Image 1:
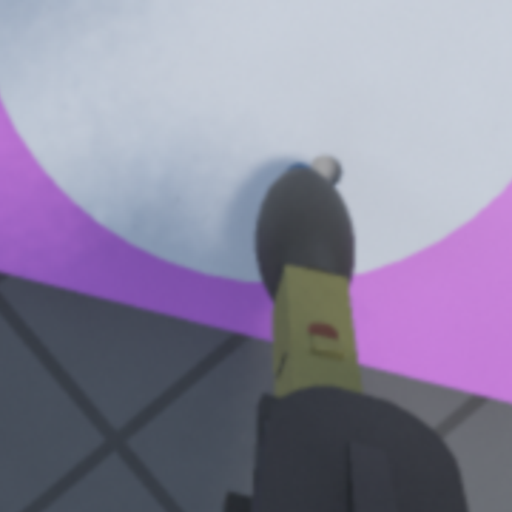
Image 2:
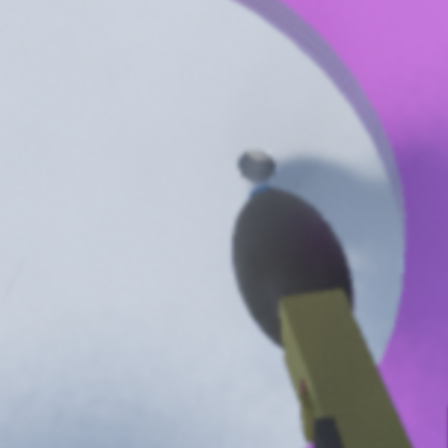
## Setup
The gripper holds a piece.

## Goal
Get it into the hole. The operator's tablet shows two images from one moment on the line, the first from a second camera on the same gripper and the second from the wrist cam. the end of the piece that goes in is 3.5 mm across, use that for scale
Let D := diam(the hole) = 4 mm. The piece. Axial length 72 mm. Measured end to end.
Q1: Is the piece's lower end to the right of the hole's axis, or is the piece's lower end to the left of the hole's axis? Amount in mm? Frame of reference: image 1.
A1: Left, 3 mm

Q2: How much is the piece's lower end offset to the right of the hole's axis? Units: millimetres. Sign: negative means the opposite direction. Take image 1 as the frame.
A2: -3
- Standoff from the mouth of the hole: 2 mm
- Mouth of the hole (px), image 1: [325, 172]

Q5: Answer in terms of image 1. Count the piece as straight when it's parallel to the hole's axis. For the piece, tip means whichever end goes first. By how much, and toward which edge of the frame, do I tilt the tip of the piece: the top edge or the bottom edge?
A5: 18.8° toward the bottom edge

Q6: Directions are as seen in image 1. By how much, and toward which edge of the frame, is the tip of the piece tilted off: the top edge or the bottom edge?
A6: 18.8° toward the top edge
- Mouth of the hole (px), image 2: [256, 166]
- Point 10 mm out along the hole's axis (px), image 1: [327, 187]
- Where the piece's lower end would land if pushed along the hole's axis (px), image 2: [265, 190]
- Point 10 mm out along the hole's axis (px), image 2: [243, 221]
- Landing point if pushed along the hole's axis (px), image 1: [299, 172]
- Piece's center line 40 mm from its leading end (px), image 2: [349, 417]
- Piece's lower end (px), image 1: [299, 175]
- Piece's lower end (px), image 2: [263, 200]
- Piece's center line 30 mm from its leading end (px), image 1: [311, 320]

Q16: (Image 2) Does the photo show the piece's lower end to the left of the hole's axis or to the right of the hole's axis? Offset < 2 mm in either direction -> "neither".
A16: neither

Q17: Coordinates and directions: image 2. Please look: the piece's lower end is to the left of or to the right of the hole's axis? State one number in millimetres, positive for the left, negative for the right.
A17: -1
